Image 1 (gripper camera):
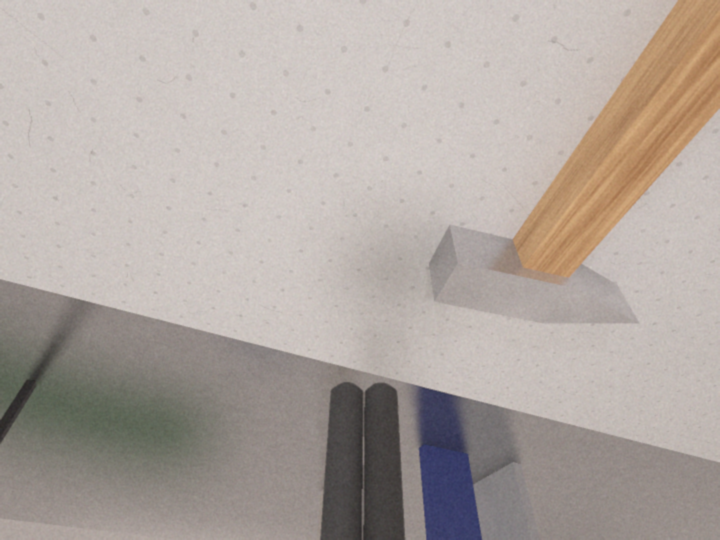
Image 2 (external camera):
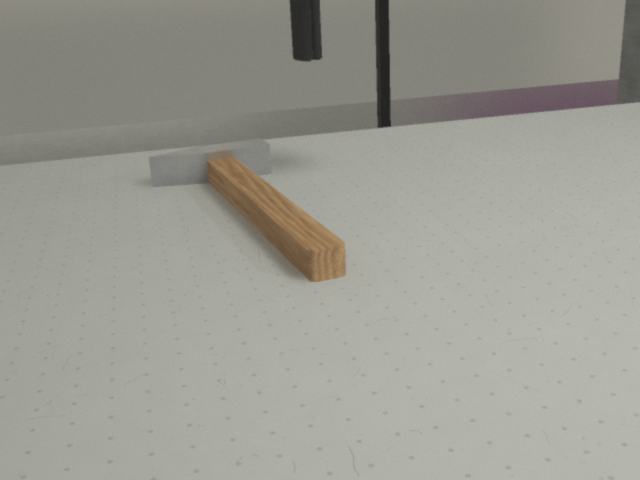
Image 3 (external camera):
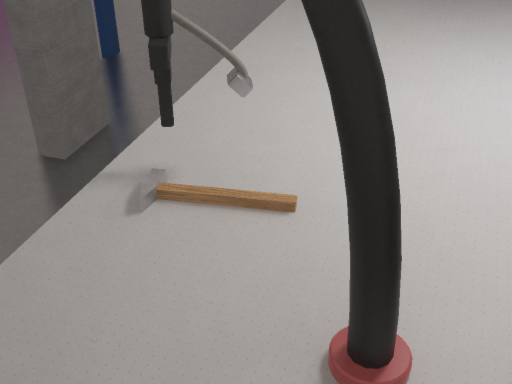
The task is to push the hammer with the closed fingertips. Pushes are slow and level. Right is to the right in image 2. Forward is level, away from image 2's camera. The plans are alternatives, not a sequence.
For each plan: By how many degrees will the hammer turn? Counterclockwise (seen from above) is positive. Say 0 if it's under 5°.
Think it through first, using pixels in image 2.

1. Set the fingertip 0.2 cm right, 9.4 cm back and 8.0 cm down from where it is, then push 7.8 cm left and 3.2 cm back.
Center of mass: (226, 167)
Path: (313, 192) to (196, 211)
Looking along the push, its line passes 8.0 cm left of the center of mass.
Pushing on the left turns it clockwise.
Answer: -35

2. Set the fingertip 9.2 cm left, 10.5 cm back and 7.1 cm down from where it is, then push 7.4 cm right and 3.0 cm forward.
Center of mass: (226, 167)
Path: (177, 190) to (285, 174)
Looking along the push, its line passes 5.5 cm right of the center of mass.
Pushing on the right turns it counterclockwise.
Answer: 39

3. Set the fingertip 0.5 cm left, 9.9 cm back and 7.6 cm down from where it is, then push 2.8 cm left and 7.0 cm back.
Center of mass: (226, 167)
Path: (303, 190) to (256, 225)
Looking along the push, its line passes 8.1 cm left of the center of mass.
Pushing on the left turns it clockwise.
Answer: -14

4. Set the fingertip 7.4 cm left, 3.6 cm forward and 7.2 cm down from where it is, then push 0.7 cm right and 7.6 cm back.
Center of mass: (226, 167)
Path: (226, 143) to (224, 166)
Looking along the push, its line passes 0.1 cm right of the center of mass.
That leaves almost no lever to turn it.
Answer: 0

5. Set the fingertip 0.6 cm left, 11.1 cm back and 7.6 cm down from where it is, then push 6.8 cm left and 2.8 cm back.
Center of mass: (226, 167)
Path: (302, 195) to (196, 212)
Looking along the push, its line passes 9.3 cm left of the center of mass.
Pushing on the left turns it clockwise.
Answer: -32

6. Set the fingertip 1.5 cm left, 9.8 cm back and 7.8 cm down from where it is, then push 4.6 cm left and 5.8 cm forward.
Center of mass: (226, 167)
Path: (289, 193) to (232, 173)
Looking along the push, its line passes 0.1 cm right of the center of mass.
The fingertip meets that side 74° from head-on, so it slides along it, and the force ends up left of the center of mass.
That turns it clockwise.
Answer: -20
